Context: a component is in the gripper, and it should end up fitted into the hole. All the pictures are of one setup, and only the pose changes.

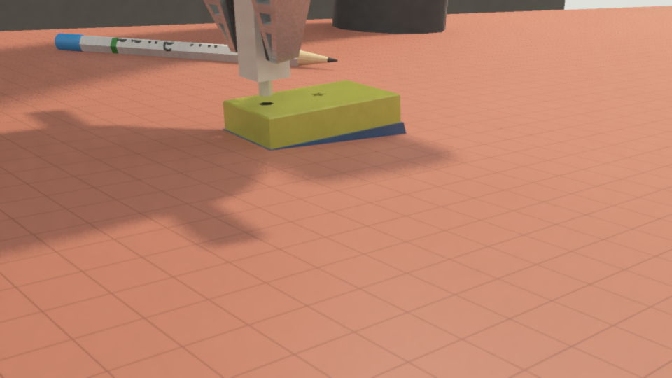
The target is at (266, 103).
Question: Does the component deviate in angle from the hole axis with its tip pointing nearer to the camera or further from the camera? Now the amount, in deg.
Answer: 0 deg

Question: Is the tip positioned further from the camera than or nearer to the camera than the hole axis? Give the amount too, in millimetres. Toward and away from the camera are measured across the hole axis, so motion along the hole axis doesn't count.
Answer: 0 mm

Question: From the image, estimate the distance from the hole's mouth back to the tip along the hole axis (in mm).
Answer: 2 mm

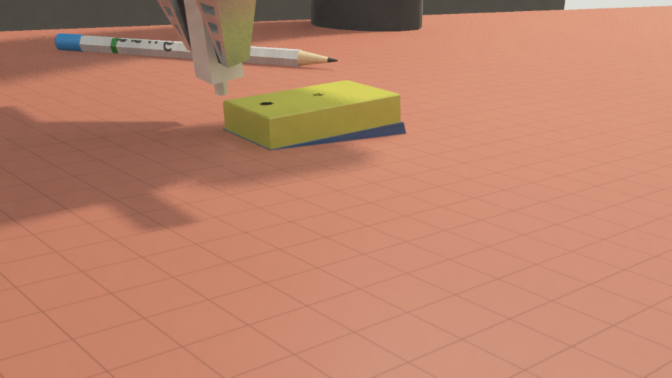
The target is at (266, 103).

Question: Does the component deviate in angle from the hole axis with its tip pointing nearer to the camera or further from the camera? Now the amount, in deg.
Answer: Further, 6 deg

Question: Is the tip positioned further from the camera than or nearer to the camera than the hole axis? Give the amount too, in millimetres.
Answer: Further, 11 mm

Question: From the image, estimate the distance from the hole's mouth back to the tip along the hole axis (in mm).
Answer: 1 mm

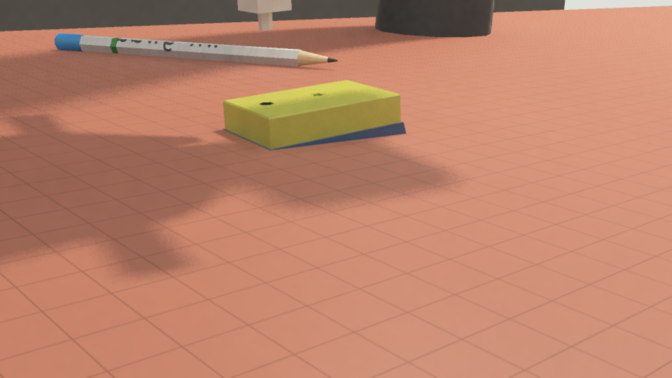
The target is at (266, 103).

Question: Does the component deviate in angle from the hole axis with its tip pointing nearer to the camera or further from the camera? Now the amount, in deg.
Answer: 0 deg

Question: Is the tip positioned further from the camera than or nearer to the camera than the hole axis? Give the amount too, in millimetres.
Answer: Nearer, 3 mm

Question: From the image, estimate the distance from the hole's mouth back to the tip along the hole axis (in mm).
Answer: 21 mm

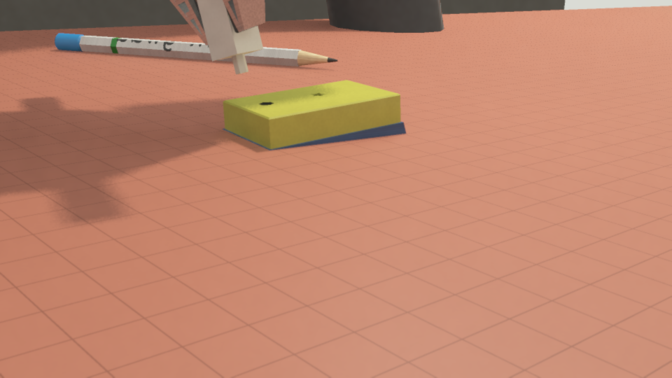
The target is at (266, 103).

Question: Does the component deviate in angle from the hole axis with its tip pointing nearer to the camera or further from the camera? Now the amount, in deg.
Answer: Nearer, 12 deg

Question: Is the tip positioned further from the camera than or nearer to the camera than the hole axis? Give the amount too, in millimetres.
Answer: Further, 7 mm

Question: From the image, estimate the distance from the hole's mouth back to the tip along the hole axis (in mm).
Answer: 8 mm

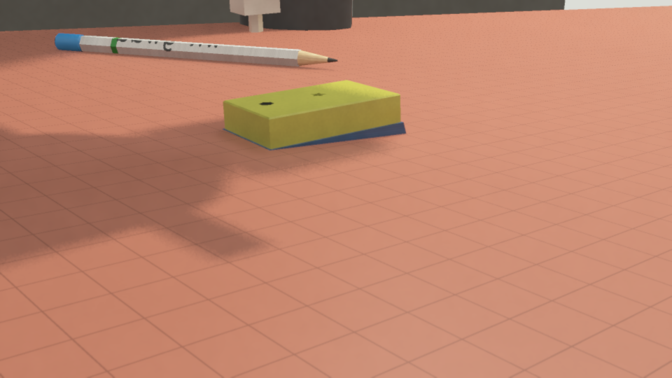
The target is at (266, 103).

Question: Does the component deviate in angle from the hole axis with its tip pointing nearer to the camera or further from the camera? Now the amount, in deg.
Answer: 0 deg

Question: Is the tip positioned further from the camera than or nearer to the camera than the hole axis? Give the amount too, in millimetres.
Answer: Nearer, 1 mm

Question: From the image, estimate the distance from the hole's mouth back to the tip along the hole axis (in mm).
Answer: 20 mm

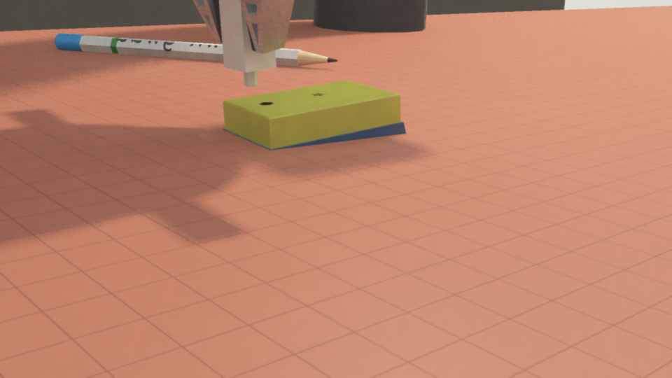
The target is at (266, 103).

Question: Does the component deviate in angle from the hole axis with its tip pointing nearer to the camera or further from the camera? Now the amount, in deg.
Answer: 0 deg

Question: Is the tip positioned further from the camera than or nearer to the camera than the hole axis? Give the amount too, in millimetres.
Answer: Further, 3 mm

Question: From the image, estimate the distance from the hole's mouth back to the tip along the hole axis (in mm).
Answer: 5 mm

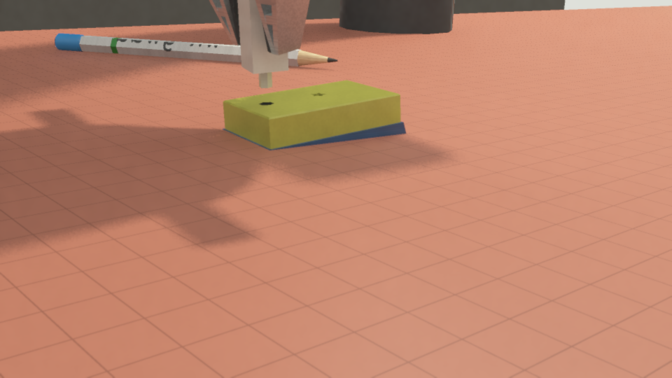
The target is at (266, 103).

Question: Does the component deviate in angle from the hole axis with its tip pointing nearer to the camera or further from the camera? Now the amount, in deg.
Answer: Further, 1 deg

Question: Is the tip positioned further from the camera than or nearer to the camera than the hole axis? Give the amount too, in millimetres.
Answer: Further, 2 mm

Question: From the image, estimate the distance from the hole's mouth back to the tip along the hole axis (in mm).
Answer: 4 mm

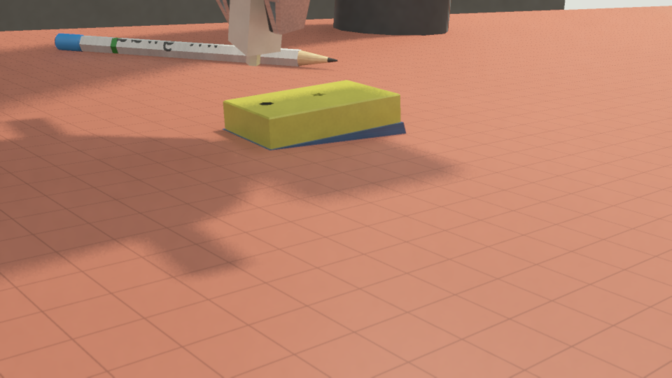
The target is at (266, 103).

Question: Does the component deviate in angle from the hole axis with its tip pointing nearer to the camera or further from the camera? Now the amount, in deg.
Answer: Further, 15 deg

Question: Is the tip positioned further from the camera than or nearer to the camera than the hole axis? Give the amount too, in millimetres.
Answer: Nearer, 2 mm

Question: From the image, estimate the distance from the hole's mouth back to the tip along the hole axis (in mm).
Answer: 12 mm
